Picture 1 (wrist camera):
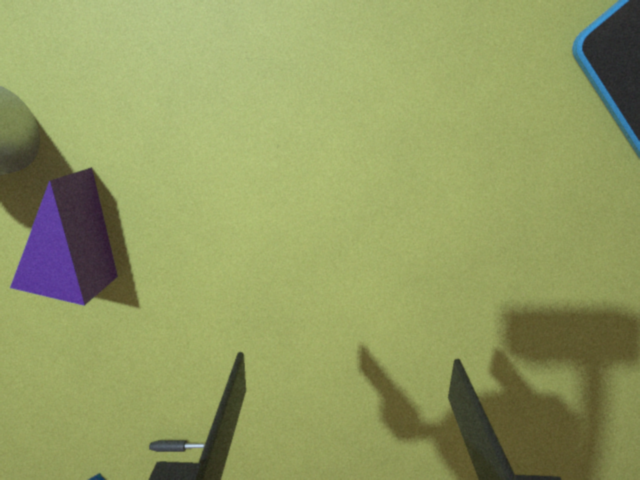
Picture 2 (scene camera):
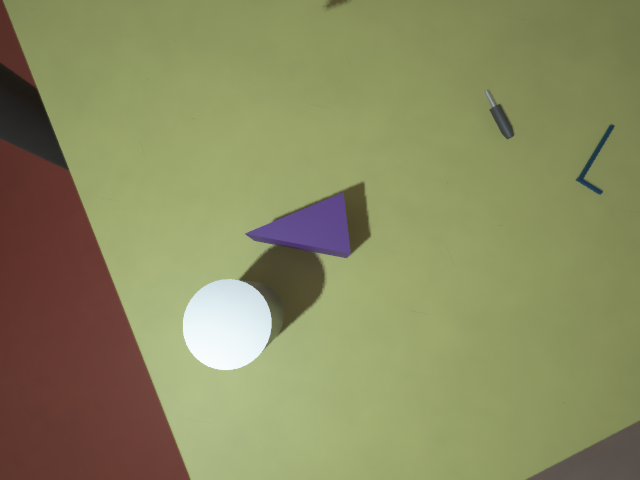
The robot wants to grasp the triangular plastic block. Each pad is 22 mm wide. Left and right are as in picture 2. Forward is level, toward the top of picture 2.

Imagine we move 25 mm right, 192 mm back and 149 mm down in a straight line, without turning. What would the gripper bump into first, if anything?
The triangular plastic block
